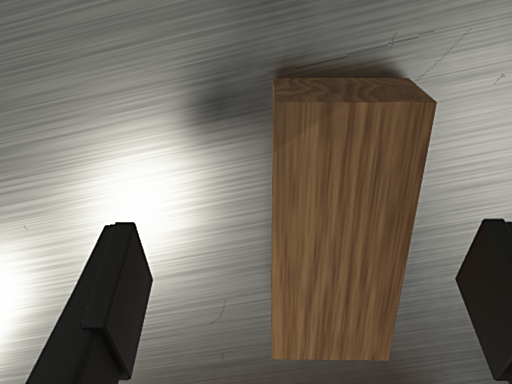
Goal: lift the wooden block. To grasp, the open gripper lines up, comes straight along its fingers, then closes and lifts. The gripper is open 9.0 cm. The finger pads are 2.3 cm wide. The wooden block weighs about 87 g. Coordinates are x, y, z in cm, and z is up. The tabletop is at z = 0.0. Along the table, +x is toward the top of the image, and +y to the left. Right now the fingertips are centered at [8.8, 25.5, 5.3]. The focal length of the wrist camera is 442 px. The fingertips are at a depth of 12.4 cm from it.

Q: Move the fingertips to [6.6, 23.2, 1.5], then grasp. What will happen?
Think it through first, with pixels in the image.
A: Open fingertips: [236, 241] and [474, 239]
Their height above the table: 1.5 cm
Way in: clear.
The fingers overlap it by 1.8 cm from their tips.
Width at the pads: 4.7 cm
Once gripped, the pads press on it head-on.
Weight: about 87 g
Center of mass: [334, 229]
The pads can hold that.
Answer: It's held firmly, and lifts cleanly.

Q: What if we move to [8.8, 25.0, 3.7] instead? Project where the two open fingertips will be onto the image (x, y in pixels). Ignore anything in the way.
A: [175, 222] and [464, 219]

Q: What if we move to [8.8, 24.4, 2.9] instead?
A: [197, 209] and [472, 206]
